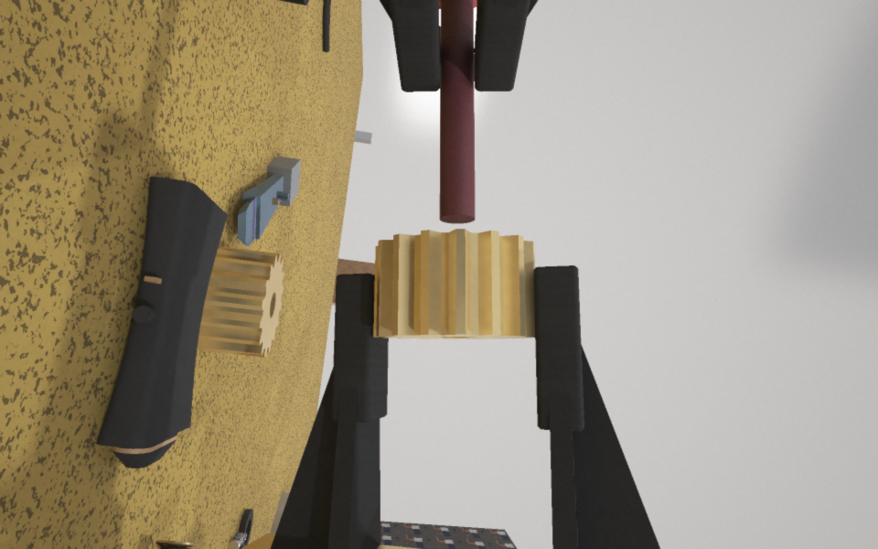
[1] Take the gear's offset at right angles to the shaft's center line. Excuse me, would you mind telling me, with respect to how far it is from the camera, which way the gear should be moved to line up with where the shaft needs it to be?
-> Nearer the camera
